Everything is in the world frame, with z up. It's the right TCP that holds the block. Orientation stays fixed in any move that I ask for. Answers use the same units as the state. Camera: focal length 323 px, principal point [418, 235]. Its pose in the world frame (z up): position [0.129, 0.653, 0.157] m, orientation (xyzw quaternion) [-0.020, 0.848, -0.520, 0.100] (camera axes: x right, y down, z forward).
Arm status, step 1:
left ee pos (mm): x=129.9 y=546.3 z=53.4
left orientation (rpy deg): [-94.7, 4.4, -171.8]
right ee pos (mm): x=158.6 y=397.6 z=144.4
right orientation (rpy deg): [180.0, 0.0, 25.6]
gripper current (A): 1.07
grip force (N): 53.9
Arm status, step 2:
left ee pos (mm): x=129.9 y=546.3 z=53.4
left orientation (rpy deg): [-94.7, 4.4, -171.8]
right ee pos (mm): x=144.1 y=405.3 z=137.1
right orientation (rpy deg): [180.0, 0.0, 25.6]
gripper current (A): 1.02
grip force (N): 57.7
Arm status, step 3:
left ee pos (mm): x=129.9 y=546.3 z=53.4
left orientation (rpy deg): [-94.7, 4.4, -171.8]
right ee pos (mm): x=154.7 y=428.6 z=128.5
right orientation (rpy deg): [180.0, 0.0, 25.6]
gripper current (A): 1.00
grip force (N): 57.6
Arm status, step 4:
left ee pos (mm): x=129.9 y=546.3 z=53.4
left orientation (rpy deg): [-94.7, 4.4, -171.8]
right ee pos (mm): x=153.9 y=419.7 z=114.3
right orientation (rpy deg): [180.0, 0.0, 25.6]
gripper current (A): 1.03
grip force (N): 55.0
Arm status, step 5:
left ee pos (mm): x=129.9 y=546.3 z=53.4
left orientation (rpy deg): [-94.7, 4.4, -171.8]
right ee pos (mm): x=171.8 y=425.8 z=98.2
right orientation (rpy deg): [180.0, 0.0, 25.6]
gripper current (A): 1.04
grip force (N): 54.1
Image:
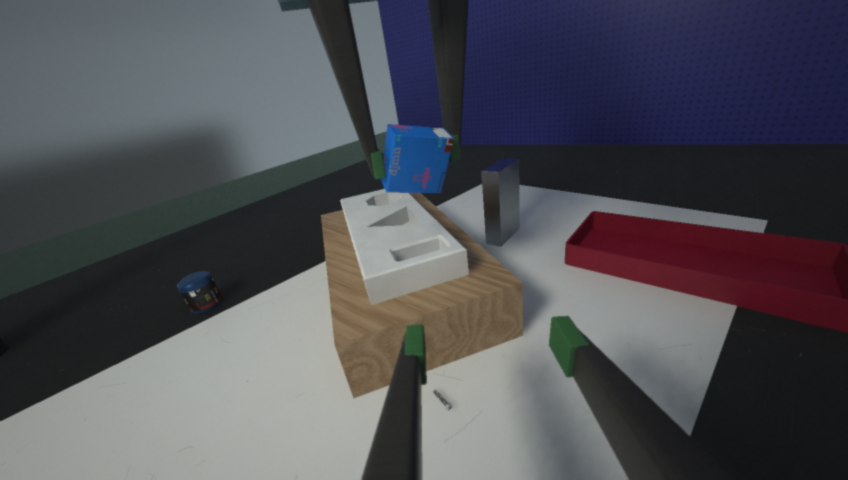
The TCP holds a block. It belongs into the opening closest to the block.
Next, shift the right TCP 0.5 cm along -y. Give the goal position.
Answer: x=171.8 y=420.8 z=98.2
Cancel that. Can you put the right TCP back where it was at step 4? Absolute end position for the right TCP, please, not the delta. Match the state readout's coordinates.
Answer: x=153.9 y=419.7 z=114.3
